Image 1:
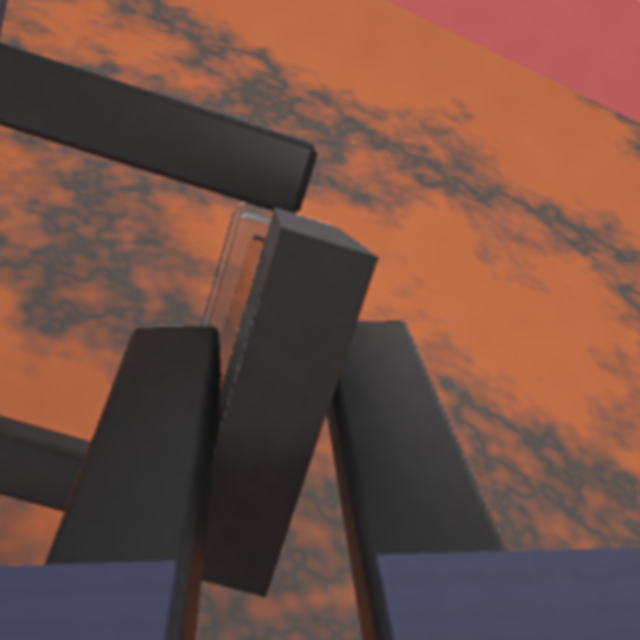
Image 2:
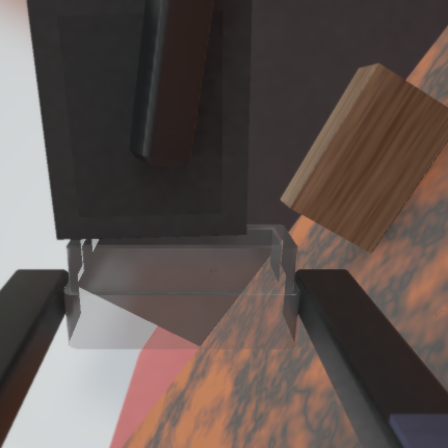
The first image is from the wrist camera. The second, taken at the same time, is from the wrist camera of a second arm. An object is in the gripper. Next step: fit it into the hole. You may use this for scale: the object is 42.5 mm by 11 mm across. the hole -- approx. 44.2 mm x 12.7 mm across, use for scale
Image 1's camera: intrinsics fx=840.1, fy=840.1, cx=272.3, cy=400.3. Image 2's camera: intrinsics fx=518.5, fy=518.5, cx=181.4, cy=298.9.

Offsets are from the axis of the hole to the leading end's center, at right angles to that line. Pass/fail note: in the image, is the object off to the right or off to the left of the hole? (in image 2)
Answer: Off to the left

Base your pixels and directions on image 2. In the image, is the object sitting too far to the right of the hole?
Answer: No

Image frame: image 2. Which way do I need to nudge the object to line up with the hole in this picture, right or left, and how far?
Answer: Right, 6.8 mm

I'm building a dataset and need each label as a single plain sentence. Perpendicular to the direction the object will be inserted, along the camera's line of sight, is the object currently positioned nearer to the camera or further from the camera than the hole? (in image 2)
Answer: It is positioned further from the camera.

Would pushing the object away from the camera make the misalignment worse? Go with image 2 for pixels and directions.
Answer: Yes

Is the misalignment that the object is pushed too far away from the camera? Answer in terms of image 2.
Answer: Yes

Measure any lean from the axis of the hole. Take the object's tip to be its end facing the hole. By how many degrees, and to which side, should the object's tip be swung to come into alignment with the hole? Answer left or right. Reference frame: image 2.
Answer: 1.5 degrees, left

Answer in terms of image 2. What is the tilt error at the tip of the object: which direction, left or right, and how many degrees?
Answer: Right, 1.5°
